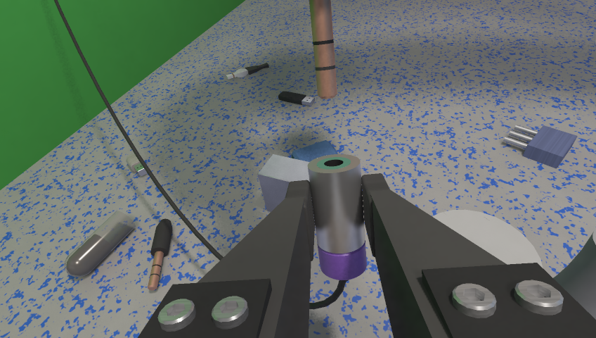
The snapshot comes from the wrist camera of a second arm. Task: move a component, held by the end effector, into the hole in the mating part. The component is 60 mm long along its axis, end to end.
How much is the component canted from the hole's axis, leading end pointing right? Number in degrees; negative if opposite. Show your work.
Leading end at (327, 97)
20 mm back along its center line: (322, 31)
If it were straight, that would be at (321, 31)
The difference has a component of 0.9 px right
At about 3.3 px/mm, that's 0.9 / 3.3 = 0.3 mm
Its back end leans asin(0.3 / 20) = 1° that way, so its leading end points left
Answer: -1
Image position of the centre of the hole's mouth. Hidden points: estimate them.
(333, 163)
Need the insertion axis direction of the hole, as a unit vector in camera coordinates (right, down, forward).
[0.13, 0.93, 0.36]
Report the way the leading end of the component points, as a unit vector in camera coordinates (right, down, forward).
[0.11, 0.92, 0.38]
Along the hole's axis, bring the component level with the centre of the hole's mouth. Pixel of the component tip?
(333, 161)
